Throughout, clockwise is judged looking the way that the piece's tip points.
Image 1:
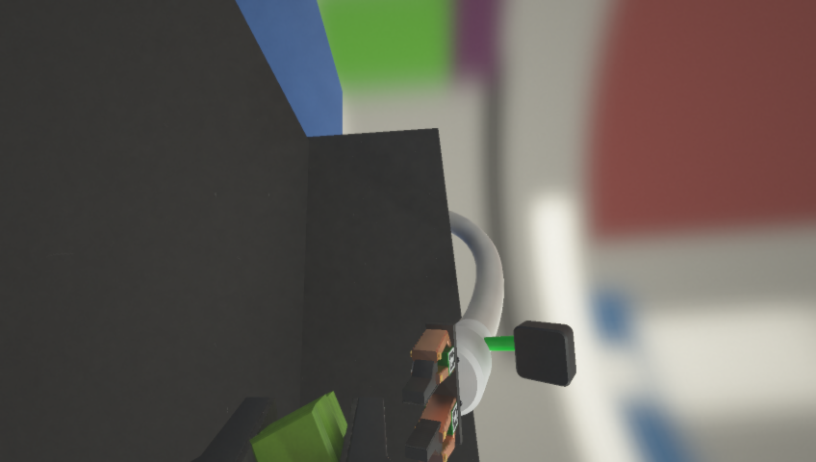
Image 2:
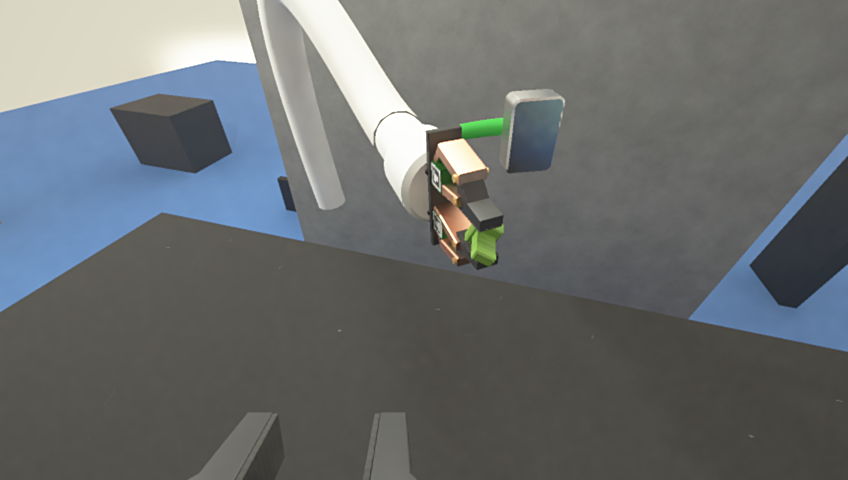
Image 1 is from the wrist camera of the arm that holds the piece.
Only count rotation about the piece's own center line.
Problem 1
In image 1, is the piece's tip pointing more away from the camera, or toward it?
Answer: away
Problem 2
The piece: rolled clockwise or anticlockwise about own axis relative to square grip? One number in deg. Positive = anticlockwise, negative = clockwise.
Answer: 27
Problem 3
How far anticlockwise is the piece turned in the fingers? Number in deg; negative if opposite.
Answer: 27
